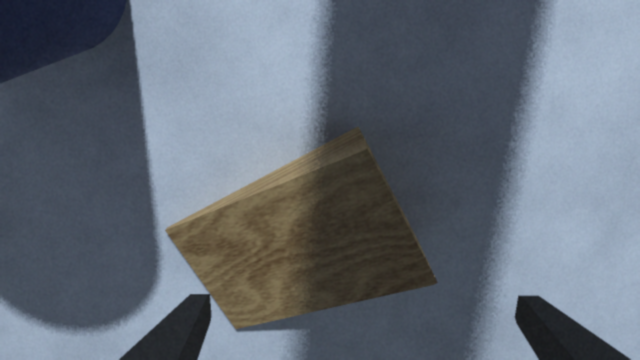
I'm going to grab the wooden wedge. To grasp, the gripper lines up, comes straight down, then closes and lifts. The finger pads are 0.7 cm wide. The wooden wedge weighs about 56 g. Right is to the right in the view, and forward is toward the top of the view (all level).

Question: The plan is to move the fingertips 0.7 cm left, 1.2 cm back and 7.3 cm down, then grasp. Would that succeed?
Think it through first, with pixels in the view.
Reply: Open fingertips: (240, 221) and (415, 222)
Their height above the table: 1.3 cm
Way in: a finger hits the wooden wedge at (238, 217).
Answer: No.

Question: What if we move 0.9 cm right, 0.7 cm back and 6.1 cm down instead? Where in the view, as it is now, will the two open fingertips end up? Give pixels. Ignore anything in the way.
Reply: (277, 220) and (467, 221)

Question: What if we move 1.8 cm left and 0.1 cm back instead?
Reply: (130, 308) and (434, 309)

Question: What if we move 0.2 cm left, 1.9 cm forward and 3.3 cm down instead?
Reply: (227, 176) and (469, 177)

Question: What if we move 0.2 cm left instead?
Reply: (202, 304) and (508, 306)

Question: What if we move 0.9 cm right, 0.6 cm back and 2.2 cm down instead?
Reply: (263, 276) and (511, 277)

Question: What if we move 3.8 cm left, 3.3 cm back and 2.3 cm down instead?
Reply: (107, 356) and (338, 358)
